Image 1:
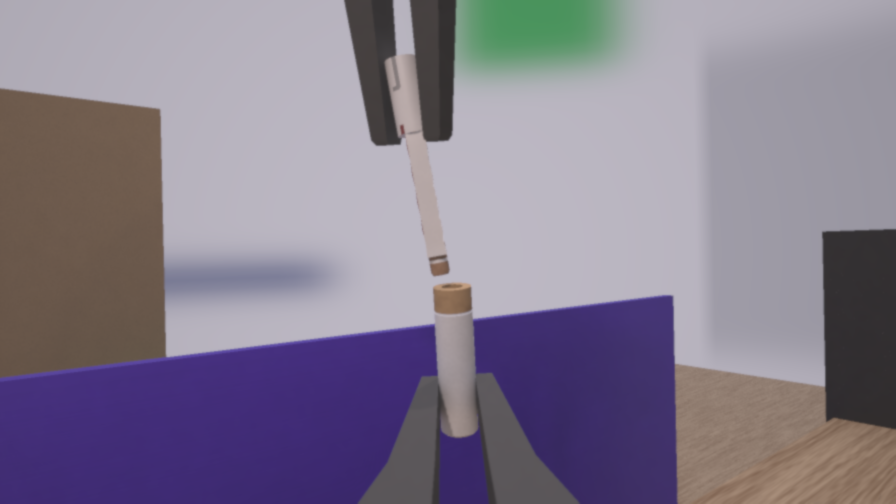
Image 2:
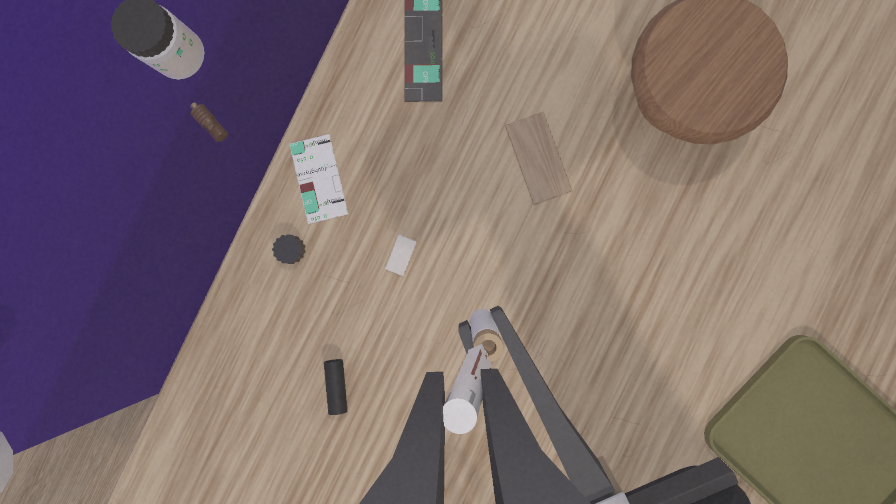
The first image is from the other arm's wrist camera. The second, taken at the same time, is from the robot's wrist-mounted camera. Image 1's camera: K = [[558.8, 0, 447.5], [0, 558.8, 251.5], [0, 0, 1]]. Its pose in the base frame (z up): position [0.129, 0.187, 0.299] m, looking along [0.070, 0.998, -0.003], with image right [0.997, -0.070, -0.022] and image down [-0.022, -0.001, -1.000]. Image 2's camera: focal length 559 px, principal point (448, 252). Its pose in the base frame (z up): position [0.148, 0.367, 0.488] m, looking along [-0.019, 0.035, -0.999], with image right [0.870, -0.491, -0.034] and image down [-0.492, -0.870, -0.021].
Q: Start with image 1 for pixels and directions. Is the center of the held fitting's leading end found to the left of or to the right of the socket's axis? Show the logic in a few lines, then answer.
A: Tip at (441, 274), socket at (452, 286)
Gap along the axis ≈ 3.3 mm
Pushed straight in, it lands at (441, 286)
Its miss has a component of 10.2 px to the left
Scale that way ≈ 3.71 px/mm
Offset = 10.2 / 3.71 = 2.7 mm
So: left

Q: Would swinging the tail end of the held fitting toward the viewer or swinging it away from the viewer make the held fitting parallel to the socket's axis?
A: toward
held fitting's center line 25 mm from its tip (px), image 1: (424, 182)
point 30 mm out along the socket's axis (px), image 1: (445, 174)
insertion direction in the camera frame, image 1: [0.05, 0.99, 0.14]
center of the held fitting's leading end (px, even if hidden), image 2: (481, 353)
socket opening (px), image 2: (488, 347)
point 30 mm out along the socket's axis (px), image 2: (494, 376)
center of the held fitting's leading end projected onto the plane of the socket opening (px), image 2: (481, 350)
